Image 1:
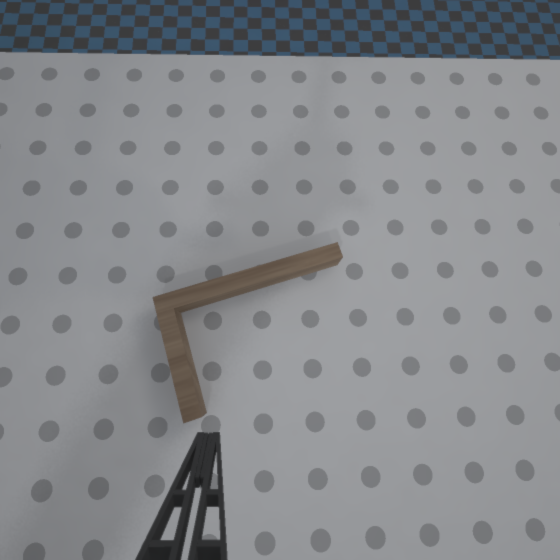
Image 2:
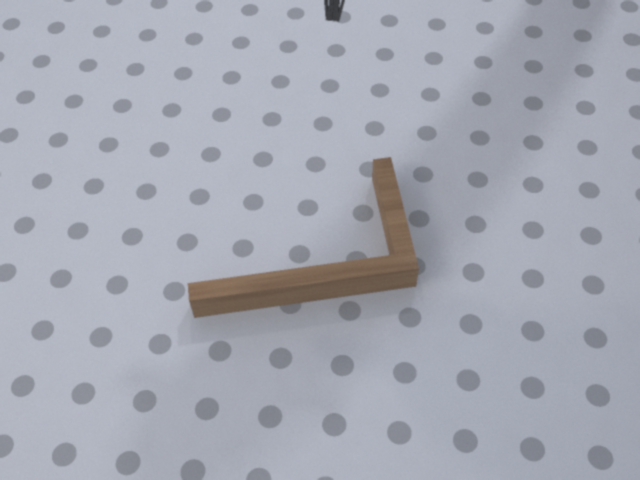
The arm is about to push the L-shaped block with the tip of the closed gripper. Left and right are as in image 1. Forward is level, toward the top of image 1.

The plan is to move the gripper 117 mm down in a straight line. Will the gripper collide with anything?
No
